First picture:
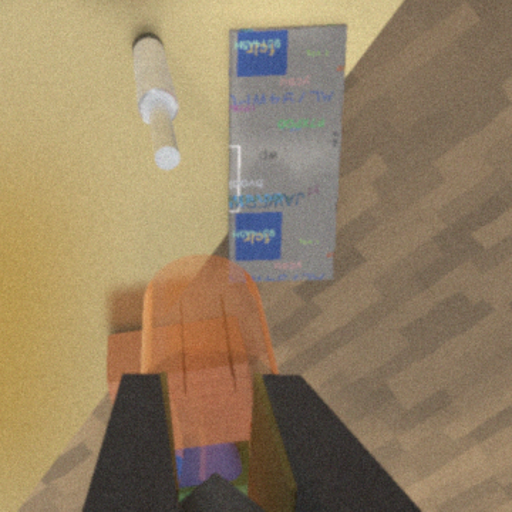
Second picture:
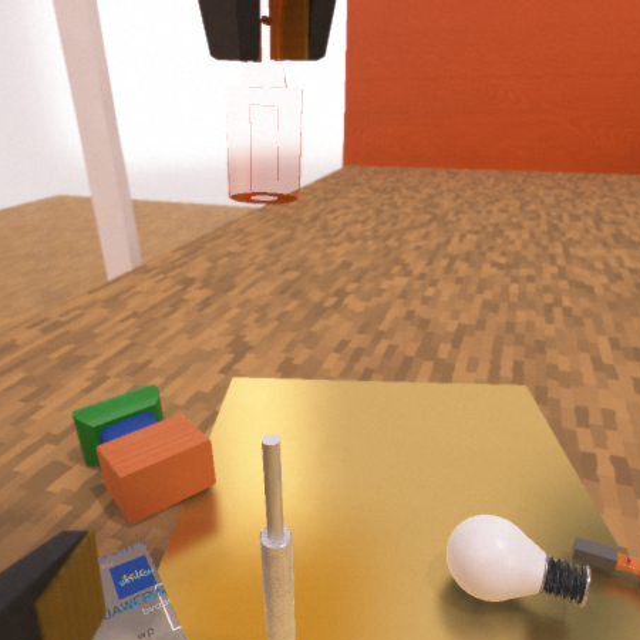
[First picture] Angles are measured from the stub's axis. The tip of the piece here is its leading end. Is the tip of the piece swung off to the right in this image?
Yes.
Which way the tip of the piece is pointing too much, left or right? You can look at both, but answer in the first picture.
It points too much to the right.
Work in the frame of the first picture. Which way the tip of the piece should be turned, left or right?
It should be turned to the left.
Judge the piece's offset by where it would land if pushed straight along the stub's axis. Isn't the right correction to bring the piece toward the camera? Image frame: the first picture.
No
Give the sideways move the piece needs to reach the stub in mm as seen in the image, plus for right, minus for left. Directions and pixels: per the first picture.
-1.0 mm
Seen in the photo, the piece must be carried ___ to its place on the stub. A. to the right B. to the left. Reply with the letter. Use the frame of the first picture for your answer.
B
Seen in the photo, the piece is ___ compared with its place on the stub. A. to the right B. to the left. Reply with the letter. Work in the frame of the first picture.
A
